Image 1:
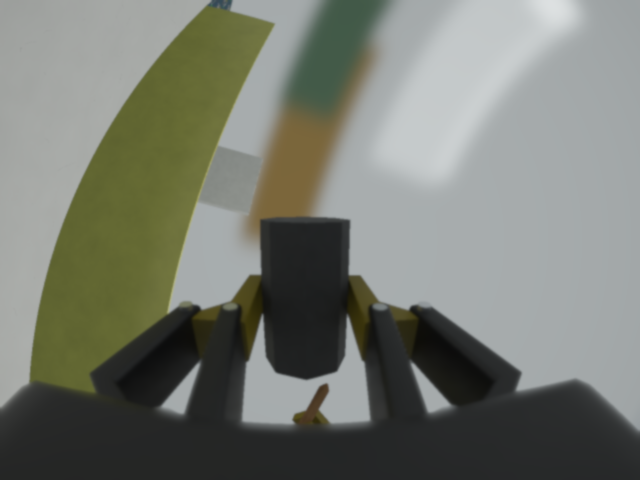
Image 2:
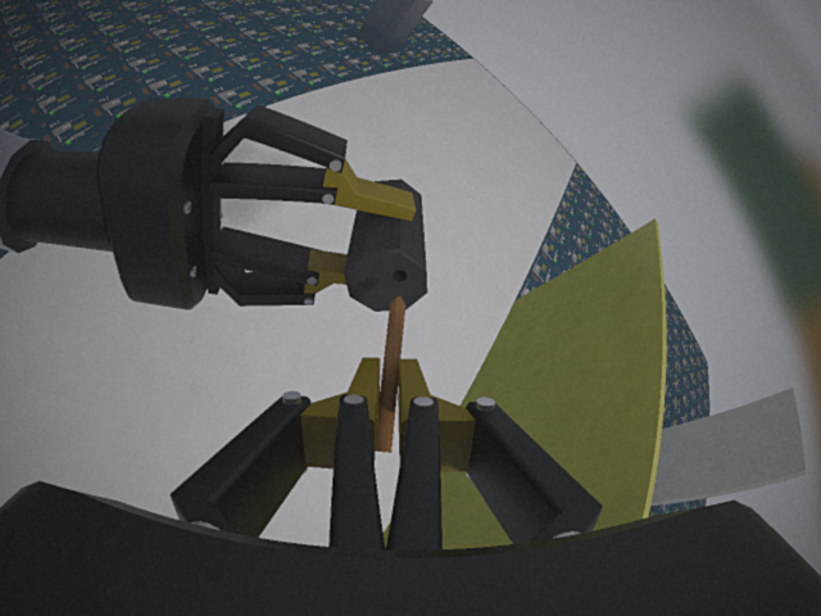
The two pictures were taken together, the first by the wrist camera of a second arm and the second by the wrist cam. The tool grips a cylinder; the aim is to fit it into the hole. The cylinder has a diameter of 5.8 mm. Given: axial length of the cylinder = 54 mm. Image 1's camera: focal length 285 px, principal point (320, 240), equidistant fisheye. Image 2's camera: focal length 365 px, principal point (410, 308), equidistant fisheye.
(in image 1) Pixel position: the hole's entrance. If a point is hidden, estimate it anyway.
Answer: (318, 354)

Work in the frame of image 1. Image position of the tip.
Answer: (326, 384)

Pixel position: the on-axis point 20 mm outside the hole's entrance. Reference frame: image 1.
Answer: (318, 387)

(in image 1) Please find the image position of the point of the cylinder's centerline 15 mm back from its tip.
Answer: (315, 404)

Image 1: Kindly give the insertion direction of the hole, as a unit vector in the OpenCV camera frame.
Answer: [0.01, -0.99, -0.14]

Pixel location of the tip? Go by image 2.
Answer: (398, 297)

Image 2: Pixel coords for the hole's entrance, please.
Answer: (399, 275)

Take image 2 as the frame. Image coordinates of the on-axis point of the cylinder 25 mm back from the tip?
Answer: (391, 364)

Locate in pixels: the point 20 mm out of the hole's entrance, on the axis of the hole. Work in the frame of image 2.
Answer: (399, 311)

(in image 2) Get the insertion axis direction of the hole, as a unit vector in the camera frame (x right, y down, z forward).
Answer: [-0.01, -0.71, 0.70]

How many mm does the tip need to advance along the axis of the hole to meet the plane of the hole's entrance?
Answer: 17 mm

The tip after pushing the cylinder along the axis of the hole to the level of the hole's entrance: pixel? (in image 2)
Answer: (399, 267)

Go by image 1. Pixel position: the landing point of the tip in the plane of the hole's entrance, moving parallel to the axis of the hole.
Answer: (327, 355)

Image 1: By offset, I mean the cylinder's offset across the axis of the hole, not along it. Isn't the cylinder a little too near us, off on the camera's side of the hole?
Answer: Yes

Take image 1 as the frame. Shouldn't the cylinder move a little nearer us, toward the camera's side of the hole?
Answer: No

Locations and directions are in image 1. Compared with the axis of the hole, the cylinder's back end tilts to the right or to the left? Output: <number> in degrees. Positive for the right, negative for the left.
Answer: -22

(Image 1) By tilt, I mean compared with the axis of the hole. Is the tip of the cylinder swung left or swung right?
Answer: It's swung right.
